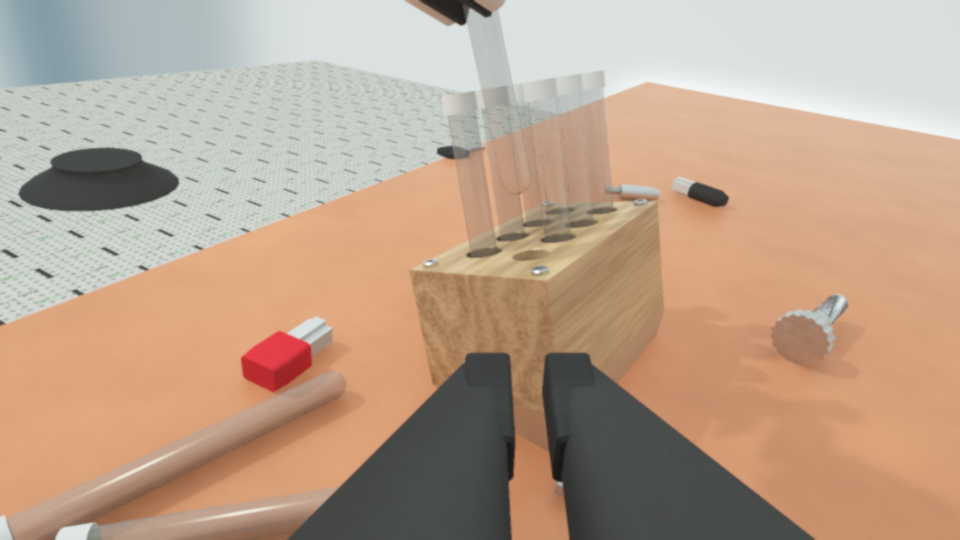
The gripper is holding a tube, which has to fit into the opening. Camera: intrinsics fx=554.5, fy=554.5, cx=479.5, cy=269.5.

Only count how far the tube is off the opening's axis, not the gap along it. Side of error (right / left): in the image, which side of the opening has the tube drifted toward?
Left
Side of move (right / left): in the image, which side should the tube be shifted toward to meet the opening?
Right
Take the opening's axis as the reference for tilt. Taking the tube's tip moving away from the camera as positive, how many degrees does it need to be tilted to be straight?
-3°
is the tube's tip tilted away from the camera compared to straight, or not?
yes
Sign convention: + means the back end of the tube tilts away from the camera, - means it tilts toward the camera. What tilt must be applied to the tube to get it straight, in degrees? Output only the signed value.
+3
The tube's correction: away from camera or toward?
Away from the camera.
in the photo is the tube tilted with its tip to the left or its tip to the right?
right
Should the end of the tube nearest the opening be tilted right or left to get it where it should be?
left
